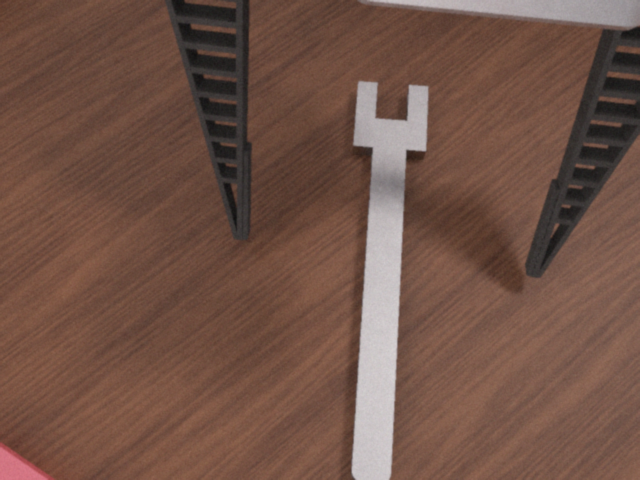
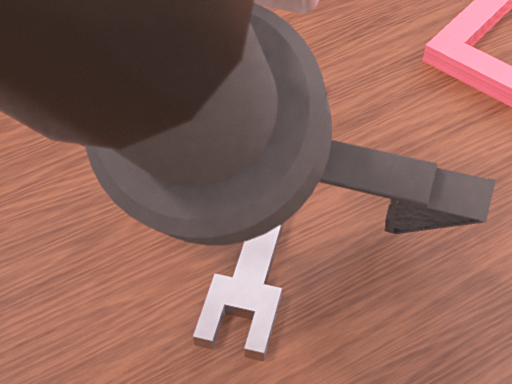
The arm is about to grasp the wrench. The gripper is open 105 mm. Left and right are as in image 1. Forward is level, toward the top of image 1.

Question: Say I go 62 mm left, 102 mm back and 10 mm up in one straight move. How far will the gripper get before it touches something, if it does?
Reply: All the way
